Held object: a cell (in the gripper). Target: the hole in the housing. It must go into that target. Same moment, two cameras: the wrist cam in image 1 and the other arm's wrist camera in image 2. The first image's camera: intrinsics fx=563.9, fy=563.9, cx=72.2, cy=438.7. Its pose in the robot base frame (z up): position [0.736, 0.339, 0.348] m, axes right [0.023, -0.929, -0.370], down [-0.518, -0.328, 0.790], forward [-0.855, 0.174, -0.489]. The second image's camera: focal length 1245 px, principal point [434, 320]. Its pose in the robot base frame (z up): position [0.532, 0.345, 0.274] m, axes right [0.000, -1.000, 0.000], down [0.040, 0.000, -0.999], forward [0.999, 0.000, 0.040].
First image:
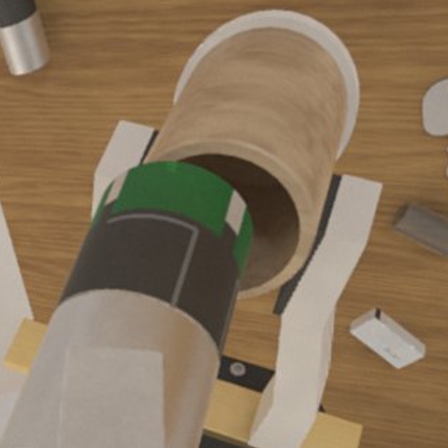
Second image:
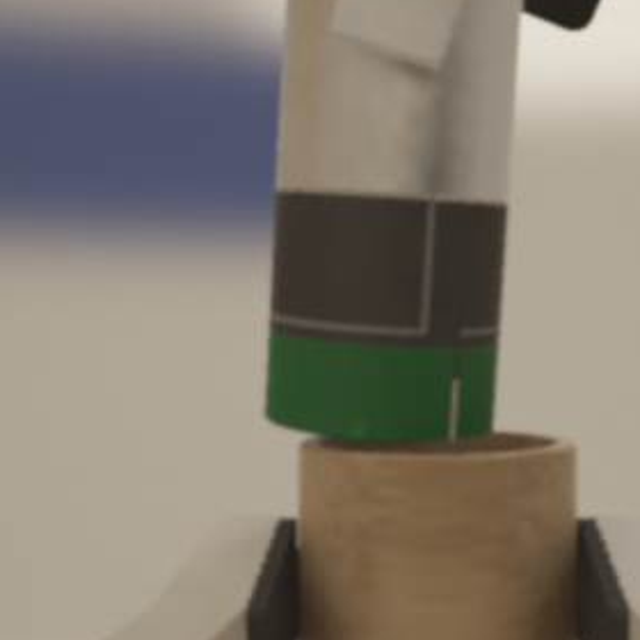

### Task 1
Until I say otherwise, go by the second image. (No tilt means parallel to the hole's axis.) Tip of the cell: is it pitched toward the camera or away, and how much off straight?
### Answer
Away, 5°
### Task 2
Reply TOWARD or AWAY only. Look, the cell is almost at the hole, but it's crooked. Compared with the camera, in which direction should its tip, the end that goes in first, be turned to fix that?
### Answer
TOWARD
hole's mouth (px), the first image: [214, 230]
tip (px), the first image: [173, 228]
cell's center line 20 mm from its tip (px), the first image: [141, 321]
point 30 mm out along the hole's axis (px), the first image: [160, 365]
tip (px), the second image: [379, 423]
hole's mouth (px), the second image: [437, 441]
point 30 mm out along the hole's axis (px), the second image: [437, 176]
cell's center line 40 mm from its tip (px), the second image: [400, 66]
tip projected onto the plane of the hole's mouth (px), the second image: [379, 441]
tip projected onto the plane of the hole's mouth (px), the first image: [176, 220]
